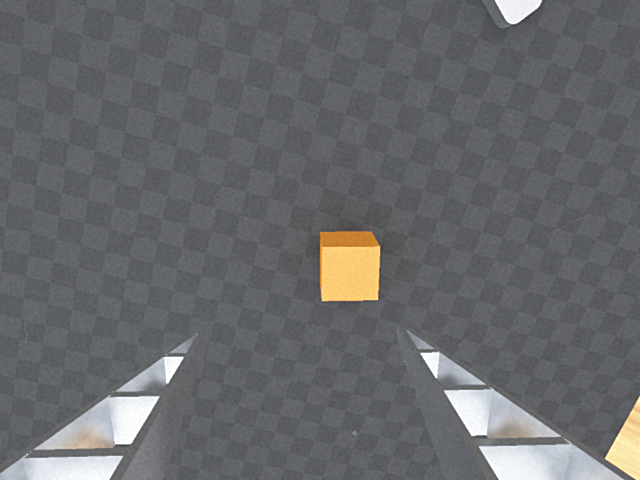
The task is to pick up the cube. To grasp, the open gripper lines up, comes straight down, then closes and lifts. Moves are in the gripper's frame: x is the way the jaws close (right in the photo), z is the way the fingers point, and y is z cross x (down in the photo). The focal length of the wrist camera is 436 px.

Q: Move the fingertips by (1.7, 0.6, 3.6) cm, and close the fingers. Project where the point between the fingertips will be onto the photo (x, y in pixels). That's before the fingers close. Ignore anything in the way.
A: (340, 305)

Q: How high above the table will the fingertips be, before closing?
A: 0.9 cm

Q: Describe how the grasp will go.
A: The fingers miss it, and close on air.
